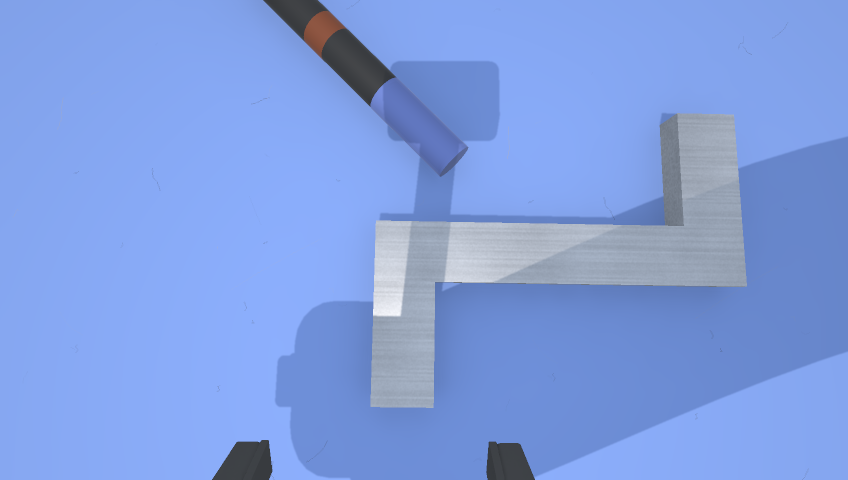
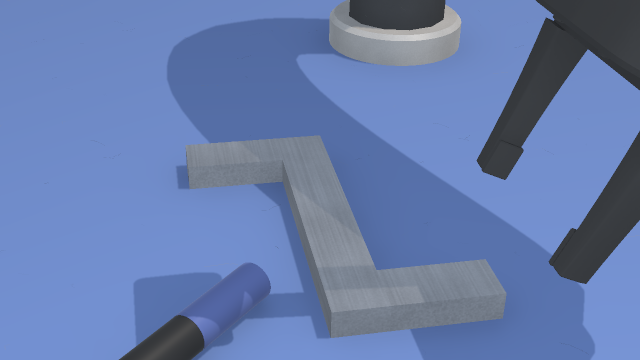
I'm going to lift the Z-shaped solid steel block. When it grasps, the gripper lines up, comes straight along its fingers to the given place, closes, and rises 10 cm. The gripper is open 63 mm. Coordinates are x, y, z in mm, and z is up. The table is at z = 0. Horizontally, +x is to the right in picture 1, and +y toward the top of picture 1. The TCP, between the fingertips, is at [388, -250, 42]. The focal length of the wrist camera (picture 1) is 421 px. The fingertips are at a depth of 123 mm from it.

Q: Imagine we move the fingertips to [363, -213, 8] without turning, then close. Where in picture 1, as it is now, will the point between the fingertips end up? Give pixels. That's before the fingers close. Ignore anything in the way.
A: [324, 320]

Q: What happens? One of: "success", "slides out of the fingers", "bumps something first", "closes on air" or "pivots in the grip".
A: bumps something first
